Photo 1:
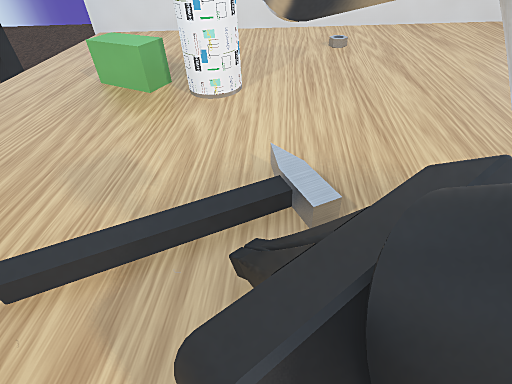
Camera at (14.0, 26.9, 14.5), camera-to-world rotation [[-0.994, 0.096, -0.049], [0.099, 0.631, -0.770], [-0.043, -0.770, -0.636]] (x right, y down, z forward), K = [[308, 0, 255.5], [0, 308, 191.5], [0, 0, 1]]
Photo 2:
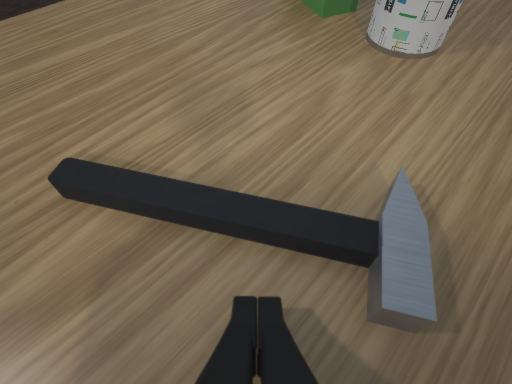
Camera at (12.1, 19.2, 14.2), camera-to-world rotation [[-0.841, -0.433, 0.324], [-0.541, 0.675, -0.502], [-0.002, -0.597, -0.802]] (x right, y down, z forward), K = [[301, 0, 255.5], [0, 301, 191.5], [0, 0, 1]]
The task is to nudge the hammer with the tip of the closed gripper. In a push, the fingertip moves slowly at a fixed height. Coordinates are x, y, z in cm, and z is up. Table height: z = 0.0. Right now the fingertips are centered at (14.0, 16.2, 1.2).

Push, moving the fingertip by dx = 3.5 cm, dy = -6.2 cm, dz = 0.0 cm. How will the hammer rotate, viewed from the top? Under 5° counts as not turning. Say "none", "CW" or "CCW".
CW

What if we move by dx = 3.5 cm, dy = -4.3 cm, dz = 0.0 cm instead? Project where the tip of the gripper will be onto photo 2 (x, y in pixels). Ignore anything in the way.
(244, 201)

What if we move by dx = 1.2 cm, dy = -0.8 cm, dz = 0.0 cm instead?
(244, 277)
